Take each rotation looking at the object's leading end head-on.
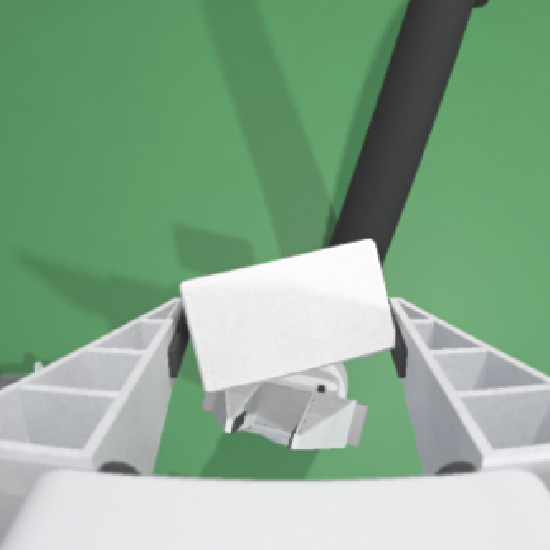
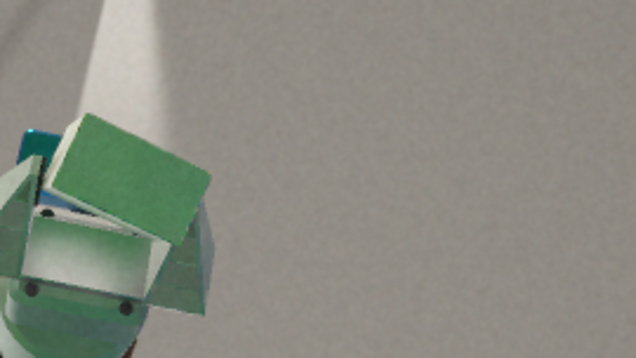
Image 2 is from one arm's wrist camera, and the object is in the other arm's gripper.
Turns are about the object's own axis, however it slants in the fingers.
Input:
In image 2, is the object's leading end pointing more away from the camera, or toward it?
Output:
Toward
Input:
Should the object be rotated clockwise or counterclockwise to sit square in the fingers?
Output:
Counterclockwise
